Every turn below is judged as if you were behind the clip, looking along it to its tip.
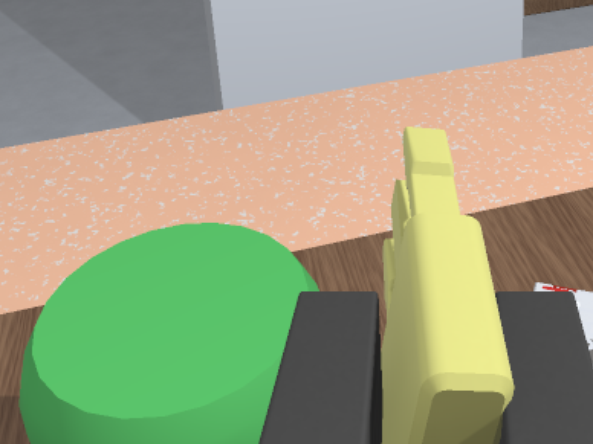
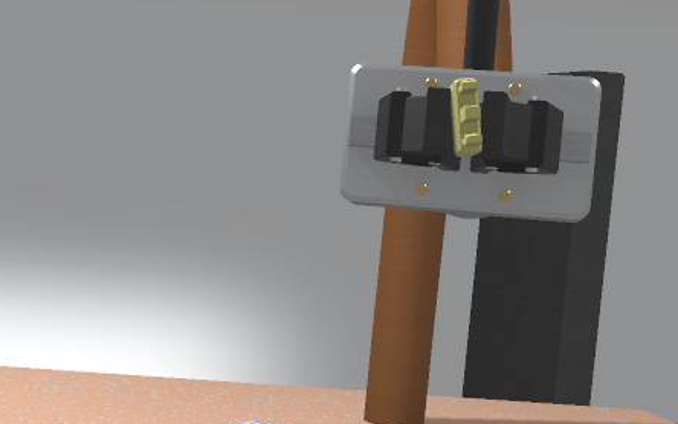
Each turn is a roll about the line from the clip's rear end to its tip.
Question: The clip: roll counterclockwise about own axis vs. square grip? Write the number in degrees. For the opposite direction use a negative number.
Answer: -9

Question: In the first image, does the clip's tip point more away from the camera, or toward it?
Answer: away
